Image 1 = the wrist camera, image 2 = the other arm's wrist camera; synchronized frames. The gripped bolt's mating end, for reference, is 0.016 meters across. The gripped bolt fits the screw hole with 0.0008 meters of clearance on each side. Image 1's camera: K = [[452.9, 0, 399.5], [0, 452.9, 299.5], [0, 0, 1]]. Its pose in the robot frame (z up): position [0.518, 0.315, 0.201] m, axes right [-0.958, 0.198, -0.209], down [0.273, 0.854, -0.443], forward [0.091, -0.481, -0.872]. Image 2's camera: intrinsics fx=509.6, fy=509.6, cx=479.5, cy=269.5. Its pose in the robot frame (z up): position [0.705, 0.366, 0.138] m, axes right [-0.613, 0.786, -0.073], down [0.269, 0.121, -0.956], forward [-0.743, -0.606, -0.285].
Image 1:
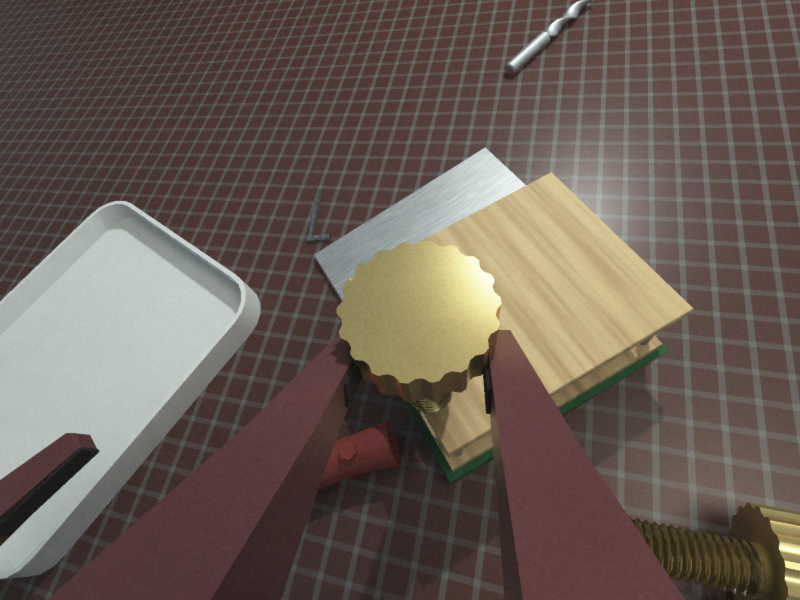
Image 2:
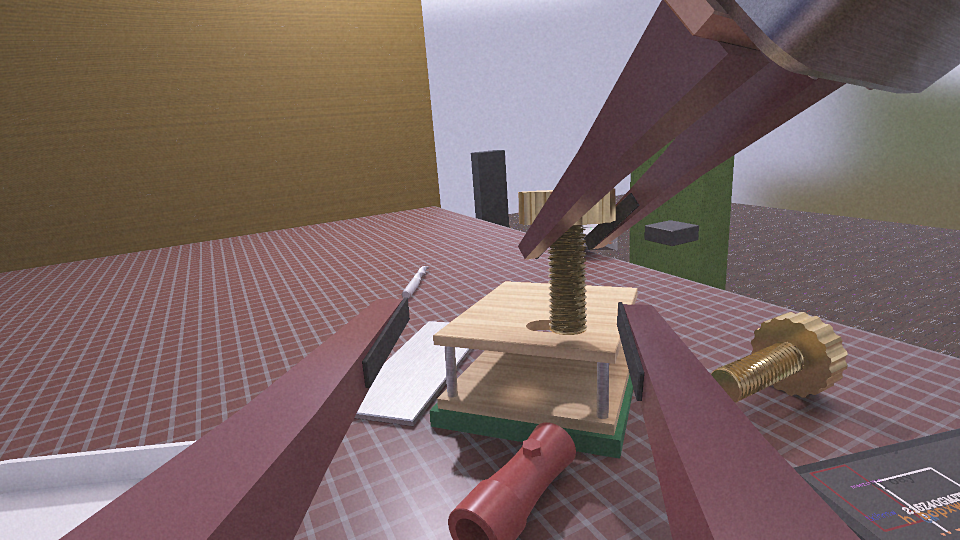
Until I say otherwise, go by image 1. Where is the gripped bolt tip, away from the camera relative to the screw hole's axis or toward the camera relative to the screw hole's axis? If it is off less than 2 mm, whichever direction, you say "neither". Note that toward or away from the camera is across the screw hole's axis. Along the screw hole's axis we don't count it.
Toward

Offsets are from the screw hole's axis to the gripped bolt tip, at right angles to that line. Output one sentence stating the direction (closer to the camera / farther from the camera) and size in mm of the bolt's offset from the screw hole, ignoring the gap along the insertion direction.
The bolt is 21 mm closer to the camera.

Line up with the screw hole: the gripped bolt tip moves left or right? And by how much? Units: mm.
Right, 12 mm

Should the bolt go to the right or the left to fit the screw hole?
It should go to the right.

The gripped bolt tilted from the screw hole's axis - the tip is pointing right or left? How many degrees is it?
Left, 2°

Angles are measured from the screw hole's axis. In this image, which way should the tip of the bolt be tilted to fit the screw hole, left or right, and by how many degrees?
Right, 2 degrees

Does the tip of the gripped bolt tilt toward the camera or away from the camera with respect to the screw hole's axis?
Toward

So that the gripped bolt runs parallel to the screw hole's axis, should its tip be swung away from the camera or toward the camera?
Away
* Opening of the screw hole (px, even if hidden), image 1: [455, 337]
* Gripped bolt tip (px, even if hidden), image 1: [429, 391]
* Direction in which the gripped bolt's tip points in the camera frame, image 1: [0.11, 0.52, 0.85]
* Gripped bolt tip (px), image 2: [568, 329]
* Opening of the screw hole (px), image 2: [544, 325]
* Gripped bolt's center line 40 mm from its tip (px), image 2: [566, 234]
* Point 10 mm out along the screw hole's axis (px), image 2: [544, 305]
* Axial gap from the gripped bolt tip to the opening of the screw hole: 6 mm
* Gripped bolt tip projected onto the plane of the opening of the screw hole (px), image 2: [568, 342]
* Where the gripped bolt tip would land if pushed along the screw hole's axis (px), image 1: [431, 396]
